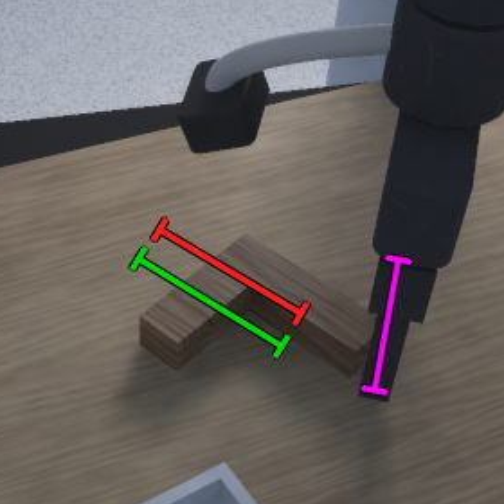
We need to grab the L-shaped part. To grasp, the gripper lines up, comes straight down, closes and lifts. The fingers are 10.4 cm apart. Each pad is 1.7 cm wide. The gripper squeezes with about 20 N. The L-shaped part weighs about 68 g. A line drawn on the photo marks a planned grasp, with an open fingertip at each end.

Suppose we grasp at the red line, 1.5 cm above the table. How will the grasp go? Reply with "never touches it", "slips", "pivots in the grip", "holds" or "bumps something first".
bumps something first
